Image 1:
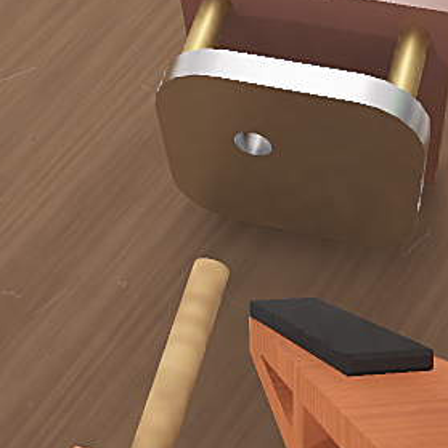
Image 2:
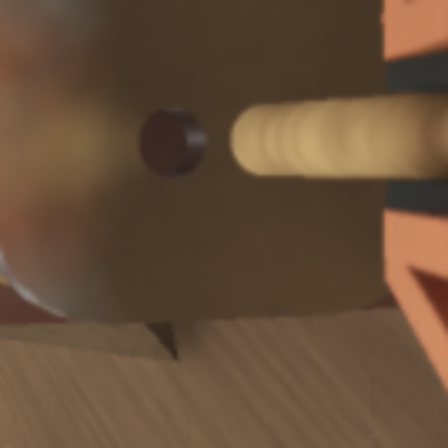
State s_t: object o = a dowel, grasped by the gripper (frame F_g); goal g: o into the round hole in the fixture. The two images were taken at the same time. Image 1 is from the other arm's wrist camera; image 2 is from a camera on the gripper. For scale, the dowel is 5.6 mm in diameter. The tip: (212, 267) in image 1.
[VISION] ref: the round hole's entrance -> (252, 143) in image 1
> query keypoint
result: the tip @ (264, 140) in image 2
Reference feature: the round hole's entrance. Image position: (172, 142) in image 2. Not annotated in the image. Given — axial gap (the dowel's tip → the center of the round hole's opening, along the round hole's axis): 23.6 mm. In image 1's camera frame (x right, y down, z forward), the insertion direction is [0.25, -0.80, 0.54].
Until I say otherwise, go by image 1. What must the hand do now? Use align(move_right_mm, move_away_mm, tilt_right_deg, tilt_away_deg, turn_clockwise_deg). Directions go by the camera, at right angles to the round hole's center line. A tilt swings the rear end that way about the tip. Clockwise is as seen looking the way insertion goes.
align(0.0, 0.1, 0, 0, 0)
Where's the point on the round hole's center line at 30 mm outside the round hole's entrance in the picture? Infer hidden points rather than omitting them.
(199, 304)
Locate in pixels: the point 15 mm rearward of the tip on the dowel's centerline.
(182, 357)
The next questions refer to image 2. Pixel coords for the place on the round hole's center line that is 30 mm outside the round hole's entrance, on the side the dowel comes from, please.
(294, 139)
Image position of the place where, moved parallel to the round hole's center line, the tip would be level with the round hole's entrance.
(171, 142)
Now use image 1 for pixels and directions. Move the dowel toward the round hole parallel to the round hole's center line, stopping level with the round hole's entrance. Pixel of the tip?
(252, 143)
